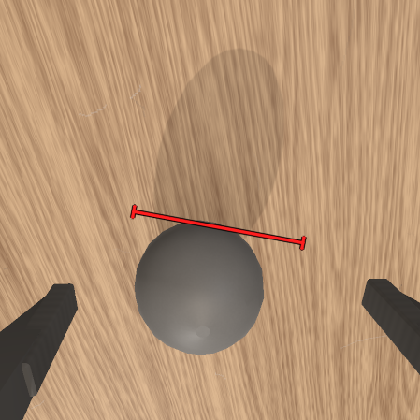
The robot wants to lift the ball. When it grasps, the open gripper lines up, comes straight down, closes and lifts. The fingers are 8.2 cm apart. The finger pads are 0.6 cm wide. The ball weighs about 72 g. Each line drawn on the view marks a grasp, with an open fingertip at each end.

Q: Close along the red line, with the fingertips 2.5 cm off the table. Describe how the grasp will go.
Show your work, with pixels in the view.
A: Open fingertips: [133, 211] and [302, 242]
Way in: clear.
The fingers overlap it by 2.1 cm from their tips.
They meet a corner or a slope.
That's too steep for friction to hold.
Answer: It slips out as the fingers close.
